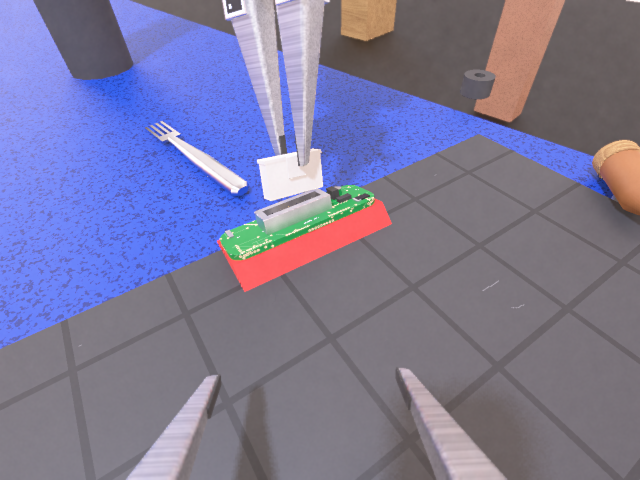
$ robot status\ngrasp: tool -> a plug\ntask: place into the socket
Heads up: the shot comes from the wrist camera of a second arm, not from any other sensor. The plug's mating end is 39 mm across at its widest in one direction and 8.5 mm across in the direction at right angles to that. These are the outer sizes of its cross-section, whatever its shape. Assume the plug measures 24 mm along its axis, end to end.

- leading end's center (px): (294, 192)
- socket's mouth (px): (292, 202)
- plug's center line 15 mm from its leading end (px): (291, 169)
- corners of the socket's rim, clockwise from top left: (262, 211), (314, 191), (321, 194), (267, 215)
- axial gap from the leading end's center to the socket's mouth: 0.0093 m
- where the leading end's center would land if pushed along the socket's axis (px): (297, 205)
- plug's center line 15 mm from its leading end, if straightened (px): (289, 170)

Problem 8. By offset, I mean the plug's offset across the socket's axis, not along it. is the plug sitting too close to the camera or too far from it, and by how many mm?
too close to the camera, 6.4 mm

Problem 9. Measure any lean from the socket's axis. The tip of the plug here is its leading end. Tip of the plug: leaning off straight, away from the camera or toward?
Toward

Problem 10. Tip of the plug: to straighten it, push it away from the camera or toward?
Away

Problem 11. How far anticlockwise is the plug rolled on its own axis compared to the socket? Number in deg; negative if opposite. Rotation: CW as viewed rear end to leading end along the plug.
8.0

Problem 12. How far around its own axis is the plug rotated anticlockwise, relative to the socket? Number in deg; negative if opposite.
8.0

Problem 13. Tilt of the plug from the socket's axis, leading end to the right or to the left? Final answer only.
left

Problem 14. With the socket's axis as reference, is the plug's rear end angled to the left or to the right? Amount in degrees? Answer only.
5.9 degrees right

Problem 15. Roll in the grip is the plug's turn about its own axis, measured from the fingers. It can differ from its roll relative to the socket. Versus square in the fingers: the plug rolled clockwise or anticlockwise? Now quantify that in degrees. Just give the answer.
16.9 degrees clockwise
